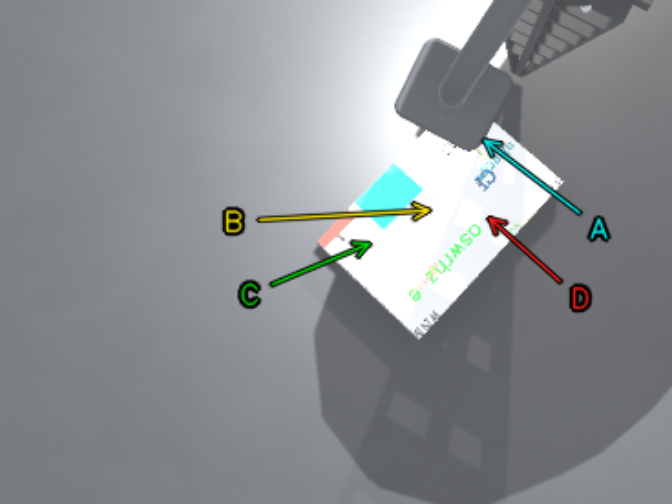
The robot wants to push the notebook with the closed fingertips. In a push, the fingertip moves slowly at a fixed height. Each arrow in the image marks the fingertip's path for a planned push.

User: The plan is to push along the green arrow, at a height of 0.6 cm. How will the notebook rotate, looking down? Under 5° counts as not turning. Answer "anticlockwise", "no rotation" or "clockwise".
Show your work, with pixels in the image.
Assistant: The push goes from (272, 284) to (368, 243).
In the image, it goes mostly right.
The center of mass is at (440, 213).
The push's line passes through the center of mass.
Pushing right, through the center of mass, slides it with almost no turn.
Answer: no rotation
